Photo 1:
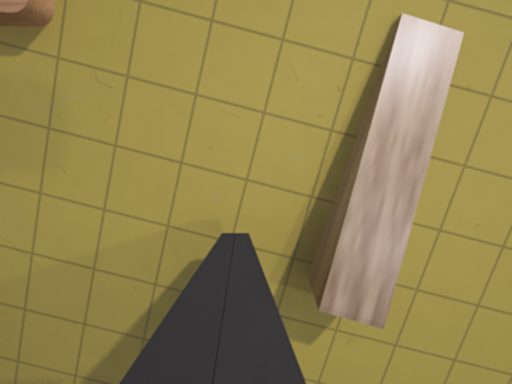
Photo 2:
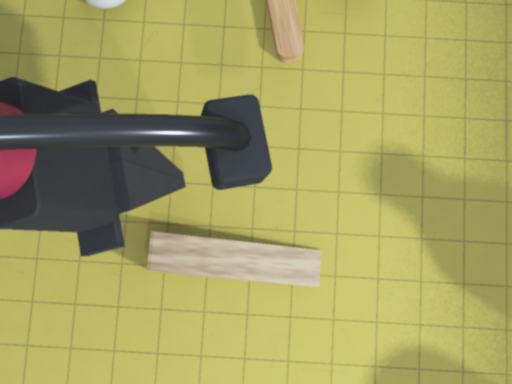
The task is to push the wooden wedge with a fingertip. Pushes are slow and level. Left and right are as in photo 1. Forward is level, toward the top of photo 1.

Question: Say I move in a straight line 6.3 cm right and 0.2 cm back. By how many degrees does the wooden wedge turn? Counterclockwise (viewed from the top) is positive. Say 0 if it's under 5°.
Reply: 37

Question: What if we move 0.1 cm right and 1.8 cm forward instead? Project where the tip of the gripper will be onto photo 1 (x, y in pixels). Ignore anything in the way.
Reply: (238, 200)

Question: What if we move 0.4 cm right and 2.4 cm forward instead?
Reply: (248, 183)

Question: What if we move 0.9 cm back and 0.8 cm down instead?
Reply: (238, 263)

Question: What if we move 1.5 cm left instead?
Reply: (196, 247)
